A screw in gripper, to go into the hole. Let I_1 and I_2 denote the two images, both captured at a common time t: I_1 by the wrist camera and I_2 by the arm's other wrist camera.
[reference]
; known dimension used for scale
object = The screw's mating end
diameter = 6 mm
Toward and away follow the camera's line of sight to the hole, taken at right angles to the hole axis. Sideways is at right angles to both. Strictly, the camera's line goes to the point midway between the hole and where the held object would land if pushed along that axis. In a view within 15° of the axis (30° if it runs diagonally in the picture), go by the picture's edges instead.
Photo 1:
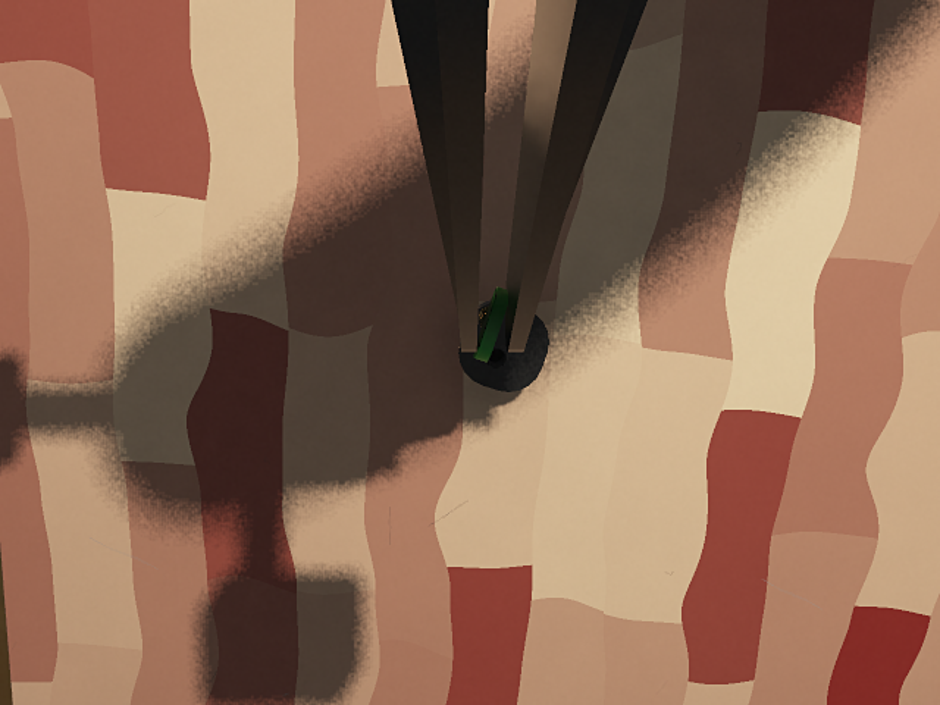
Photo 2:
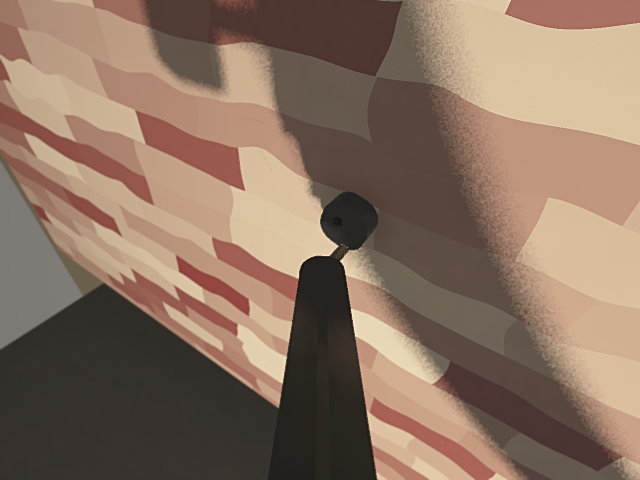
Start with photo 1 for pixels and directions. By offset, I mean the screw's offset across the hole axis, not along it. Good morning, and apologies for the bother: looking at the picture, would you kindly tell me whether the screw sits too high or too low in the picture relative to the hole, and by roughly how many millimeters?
Too high, by 16.9 mm
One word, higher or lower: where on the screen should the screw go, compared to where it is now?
lower
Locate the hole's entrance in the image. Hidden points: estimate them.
(496, 358)
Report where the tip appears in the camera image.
(488, 316)
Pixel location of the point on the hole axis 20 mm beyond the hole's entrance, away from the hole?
(499, 369)
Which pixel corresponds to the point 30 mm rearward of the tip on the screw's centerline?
(492, 327)
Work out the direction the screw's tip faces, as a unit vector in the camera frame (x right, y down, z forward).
[0.00, -0.16, 0.99]
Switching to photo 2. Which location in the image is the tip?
(343, 248)
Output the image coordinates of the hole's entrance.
(337, 221)
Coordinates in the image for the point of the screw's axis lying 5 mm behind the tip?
(338, 254)
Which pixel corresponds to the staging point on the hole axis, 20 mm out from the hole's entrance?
(318, 239)
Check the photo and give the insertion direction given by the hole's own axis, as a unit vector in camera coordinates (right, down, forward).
[0.53, -0.53, 0.66]
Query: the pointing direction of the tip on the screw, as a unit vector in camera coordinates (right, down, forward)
[0.53, -0.53, 0.66]
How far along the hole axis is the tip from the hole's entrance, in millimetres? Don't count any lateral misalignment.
22.6 mm
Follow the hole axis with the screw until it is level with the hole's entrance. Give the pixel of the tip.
(363, 226)
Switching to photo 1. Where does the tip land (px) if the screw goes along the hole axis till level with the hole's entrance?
(486, 310)
